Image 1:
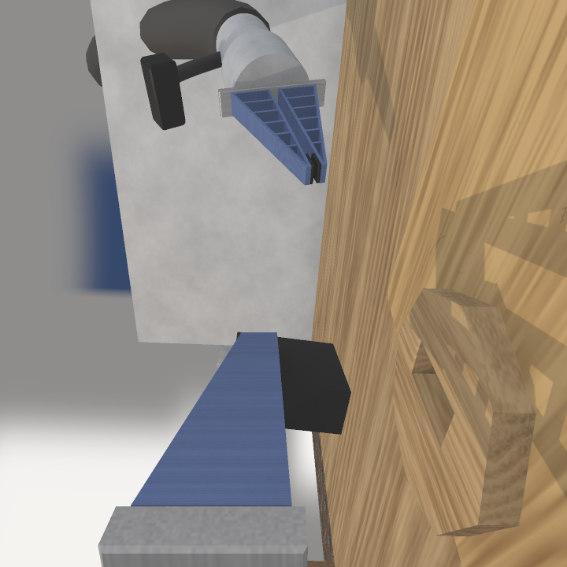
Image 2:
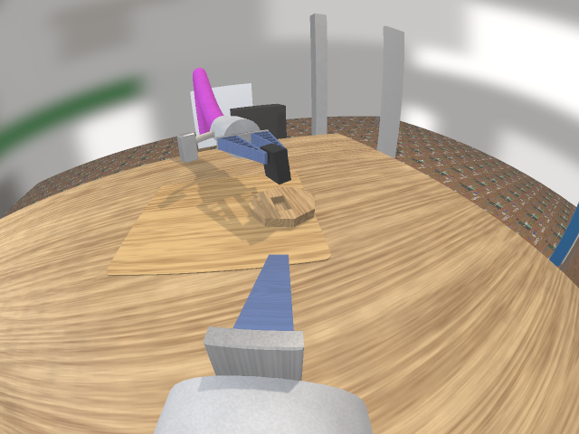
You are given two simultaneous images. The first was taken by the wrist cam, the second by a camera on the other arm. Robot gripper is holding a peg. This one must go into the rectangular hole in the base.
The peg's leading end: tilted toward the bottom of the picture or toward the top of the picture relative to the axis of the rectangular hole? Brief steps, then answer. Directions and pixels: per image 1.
Leading end at (336, 384)
20 mm back along its center line: (288, 379)
If it were straight, that would be at (288, 383)
The difference has a component of 3.8 px toward the top of the picture
At about 2.51 px/mm, that's 3.8 / 2.51 = 1.5 mm
Its rear end leans asin(1.5 / 20) = 4° that way, so its leading end points toward the bottom of the picture
Final answer: down
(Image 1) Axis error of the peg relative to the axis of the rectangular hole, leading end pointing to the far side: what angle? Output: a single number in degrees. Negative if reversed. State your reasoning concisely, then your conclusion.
If it were straight, the peg would be seen about 80° from end-on
It's seen about 76° from end-on
Its rear end leans 80 - 76 = 4° to the near side, so its leading end points to the far side
Final answer: +4
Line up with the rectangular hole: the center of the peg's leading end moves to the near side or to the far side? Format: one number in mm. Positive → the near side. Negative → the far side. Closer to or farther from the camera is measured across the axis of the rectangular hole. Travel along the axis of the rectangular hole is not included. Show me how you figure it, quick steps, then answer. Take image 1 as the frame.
Image 1: leading end at (336, 384), rectangular hole at (428, 390)
Image 2: leading end at (278, 177), rectangular hole at (280, 202)
Let g be the gap along the axis, d the offset away from image 1's camera, and s the offset downward in image 1
s ≈ -0.9 mm
In image 1 it looks 35.5 mm out along the axis: 0.93 g + 0.37 d = 35.5
In image 2 it looks -2.1 mm across the axis (right is positive): 0.86 d + 0.51 s = -2.1
Solving: g = 38.9 mm, d = -1.9 mm
Final answer: -1.9
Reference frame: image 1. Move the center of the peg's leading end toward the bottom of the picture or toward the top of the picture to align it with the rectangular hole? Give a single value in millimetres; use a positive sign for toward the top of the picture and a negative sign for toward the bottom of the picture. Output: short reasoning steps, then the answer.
Leading end at (336, 384), rectangular hole at (428, 390)
Gap along the axis ≈ 38.9 mm
Pushed straight in, it lands at (430, 388)
Its miss has a component of 2.3 px toward the top of the picture
Scale that way ≈ 2.48 px/mm
Offset = 2.3 / 2.48 = 0.9 mm
Final answer: -0.9
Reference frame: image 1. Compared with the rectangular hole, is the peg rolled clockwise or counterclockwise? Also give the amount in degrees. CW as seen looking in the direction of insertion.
14° counterclockwise
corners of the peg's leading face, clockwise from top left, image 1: (333, 343), (351, 392), (341, 434), (325, 379)
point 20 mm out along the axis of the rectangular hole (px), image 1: (381, 388)
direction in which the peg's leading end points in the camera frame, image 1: [0.99, 0.13, 0.08]
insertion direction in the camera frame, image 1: [1.00, 0.04, 0.03]
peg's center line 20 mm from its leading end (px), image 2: (275, 164)
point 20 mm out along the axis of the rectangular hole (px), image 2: (280, 190)
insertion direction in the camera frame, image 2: [0.03, 0.83, 0.55]
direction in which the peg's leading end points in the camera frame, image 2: [0.13, 0.81, 0.57]
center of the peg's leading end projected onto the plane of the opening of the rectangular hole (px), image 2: (279, 202)
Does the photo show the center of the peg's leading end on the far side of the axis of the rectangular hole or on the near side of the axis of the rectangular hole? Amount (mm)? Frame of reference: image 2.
0.2 mm to the far side
